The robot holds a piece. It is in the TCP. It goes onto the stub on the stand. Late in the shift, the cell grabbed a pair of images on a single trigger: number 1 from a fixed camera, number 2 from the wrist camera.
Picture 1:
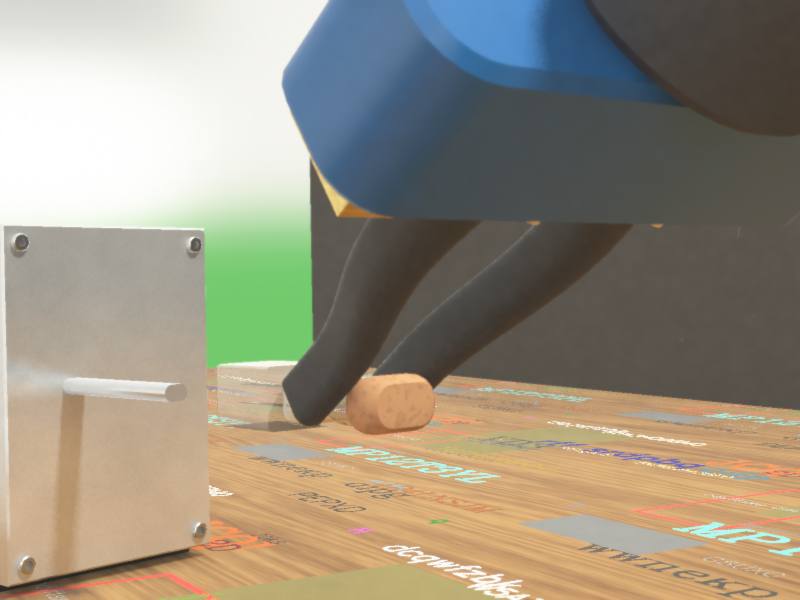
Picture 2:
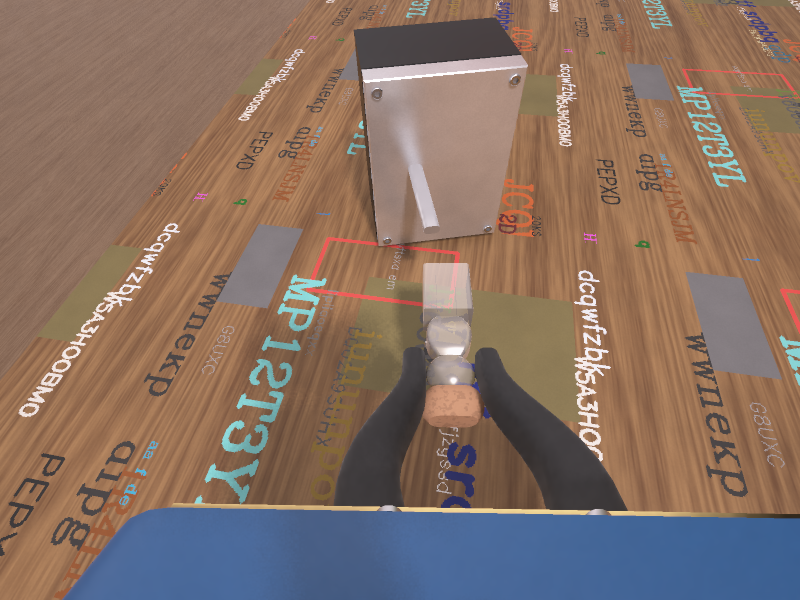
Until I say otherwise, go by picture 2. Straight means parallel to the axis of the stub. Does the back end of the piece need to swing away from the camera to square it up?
Yes

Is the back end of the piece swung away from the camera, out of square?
No

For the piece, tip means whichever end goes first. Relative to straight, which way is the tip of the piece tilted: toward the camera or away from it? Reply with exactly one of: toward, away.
away

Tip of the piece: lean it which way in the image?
Left

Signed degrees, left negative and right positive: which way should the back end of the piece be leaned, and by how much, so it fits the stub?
+9°

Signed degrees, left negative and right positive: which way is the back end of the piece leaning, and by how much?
-9°

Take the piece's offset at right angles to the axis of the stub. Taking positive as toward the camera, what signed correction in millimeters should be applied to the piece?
-1 mm

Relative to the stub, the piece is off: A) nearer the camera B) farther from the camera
A
